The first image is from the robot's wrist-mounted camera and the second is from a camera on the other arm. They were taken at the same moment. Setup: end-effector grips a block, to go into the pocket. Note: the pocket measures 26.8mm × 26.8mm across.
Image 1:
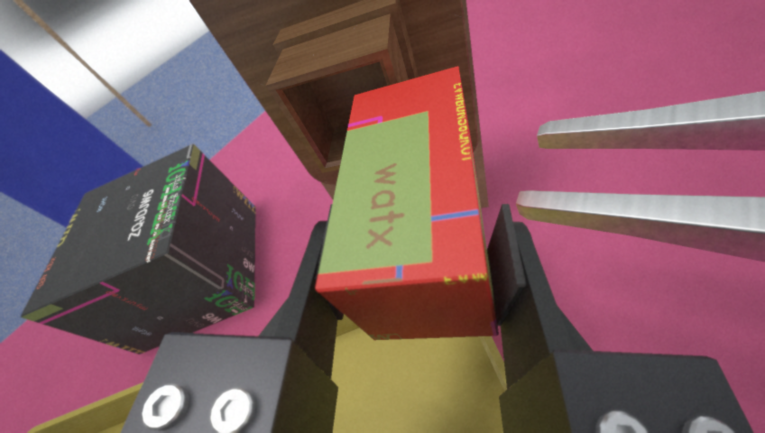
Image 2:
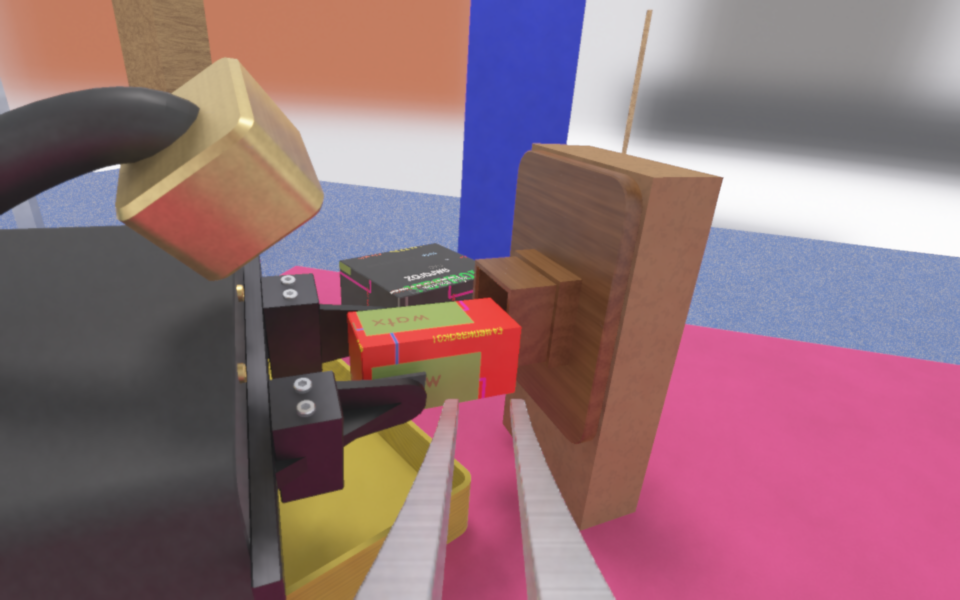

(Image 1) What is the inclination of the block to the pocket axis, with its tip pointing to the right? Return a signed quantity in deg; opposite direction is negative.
1
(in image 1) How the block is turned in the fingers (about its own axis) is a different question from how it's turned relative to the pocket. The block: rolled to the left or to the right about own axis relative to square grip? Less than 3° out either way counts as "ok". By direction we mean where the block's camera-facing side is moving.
left
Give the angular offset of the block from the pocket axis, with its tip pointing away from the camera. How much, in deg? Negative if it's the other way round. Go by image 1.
0
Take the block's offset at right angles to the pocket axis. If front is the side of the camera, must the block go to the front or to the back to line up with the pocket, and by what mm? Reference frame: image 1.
To the back, 3.5 mm.
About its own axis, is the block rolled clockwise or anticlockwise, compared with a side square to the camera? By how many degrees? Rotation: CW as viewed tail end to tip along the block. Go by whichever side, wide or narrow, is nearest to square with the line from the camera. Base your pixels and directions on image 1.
15° anticlockwise
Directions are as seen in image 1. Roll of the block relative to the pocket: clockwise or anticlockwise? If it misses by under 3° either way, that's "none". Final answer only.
none
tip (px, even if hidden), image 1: [417, 123]
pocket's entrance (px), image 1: [348, 122]
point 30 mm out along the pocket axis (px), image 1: [333, 206]
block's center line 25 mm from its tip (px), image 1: [417, 194]
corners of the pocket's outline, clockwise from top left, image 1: [281, 92], [379, 63], [407, 147], [326, 165]
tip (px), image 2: [502, 343]
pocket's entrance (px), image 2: [488, 312]
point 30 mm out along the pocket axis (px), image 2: [414, 321]
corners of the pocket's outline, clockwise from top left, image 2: [477, 268], [506, 294], [500, 358], [473, 327]
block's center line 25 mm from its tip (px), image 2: [436, 353]
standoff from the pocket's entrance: 2.4 mm
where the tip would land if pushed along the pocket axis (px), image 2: [508, 342]
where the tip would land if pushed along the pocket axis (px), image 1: [417, 117]
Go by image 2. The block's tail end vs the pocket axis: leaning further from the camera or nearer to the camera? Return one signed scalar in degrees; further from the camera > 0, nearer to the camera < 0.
1
